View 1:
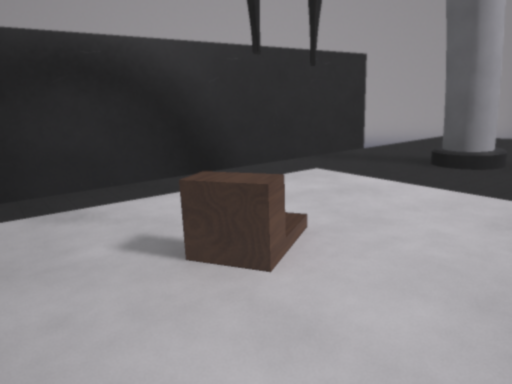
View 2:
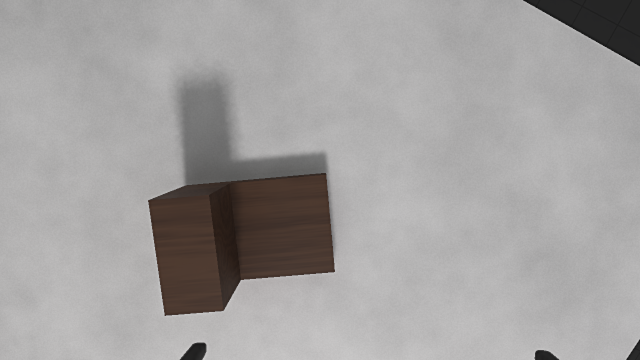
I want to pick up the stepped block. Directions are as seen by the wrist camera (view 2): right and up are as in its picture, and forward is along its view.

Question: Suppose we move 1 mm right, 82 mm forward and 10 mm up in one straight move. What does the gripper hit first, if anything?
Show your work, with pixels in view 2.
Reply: Path of the gripper's tip: (369, 351) to (351, 260)
Height above the table: 119 mm to 37 mm
Nothing is in the way.
Answer: Nothing

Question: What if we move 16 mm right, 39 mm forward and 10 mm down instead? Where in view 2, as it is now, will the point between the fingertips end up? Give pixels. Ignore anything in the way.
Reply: (398, 334)

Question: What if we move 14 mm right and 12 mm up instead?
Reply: (417, 310)

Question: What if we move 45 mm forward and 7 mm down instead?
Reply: (356, 321)
